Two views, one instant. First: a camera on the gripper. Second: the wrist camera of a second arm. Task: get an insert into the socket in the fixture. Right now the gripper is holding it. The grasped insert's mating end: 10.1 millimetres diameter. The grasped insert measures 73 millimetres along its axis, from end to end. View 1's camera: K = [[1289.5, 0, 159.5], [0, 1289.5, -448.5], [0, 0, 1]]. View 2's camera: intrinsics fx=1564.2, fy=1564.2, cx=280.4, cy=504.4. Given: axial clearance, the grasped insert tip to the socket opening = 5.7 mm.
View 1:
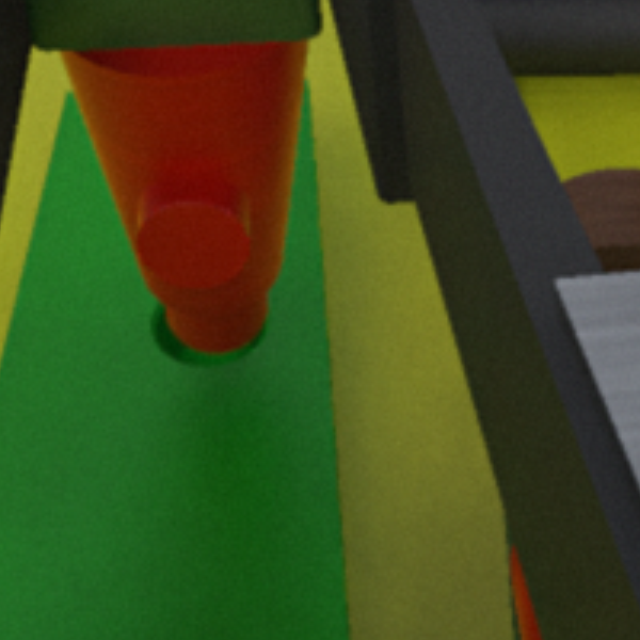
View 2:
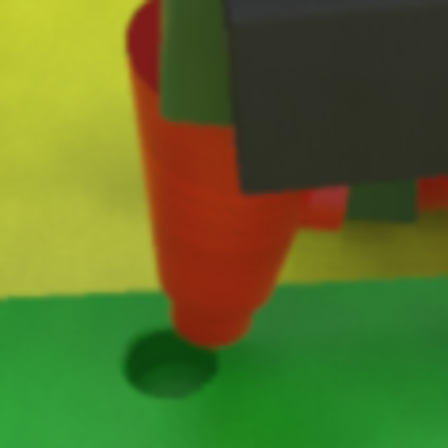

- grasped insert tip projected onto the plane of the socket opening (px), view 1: [223, 359]
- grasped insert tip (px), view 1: [217, 309]
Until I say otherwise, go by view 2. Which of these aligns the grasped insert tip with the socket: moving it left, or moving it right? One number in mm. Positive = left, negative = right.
5
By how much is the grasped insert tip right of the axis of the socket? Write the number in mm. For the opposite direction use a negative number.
5
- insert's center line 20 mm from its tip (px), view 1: [199, 150]
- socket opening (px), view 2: [170, 359]
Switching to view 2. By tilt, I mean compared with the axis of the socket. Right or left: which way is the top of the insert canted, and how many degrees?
Right, 10 degrees
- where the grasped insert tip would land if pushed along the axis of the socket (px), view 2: [213, 348]
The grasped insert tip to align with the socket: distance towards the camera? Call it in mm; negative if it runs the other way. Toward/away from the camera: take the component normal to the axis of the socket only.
1
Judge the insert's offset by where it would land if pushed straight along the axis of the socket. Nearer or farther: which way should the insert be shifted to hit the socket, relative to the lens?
Nearer
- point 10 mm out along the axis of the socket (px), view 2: [162, 304]
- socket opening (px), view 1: [210, 319]
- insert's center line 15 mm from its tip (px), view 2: [222, 226]
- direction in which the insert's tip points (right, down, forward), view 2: [-0.13, 0.60, 0.79]
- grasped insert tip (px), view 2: [210, 317]
